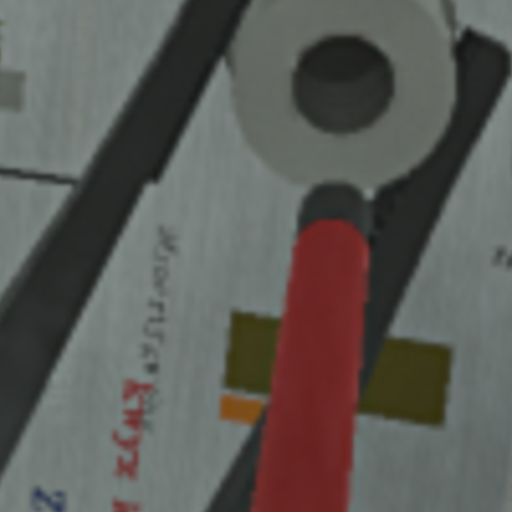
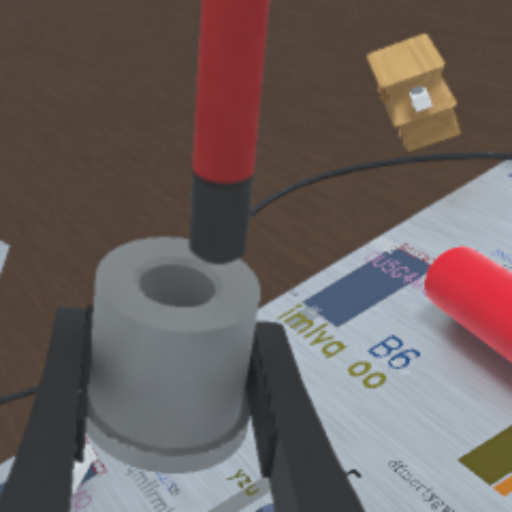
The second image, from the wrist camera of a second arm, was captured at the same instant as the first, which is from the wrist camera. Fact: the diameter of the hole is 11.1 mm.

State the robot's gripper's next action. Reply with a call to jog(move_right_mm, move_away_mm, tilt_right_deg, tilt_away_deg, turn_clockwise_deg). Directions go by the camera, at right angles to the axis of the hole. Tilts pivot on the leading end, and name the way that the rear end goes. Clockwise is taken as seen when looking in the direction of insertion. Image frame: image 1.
jog(1.8, -9.9, 3, 1, 0)
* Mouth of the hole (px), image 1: (343,87)
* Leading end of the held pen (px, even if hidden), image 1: (335,211)
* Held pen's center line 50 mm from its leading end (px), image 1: (312,404)
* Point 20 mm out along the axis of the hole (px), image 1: (347,146)
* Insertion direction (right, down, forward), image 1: [0.13, -0.44, 0.89]
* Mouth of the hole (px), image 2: (177,281)
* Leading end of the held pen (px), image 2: (216,252)
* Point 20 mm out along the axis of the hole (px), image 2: (191,160)
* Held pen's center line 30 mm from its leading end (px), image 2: (232,39)
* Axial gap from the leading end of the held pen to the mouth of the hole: 11.4 mm
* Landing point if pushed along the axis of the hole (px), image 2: (207,321)
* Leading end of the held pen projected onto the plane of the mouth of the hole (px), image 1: (332,176)
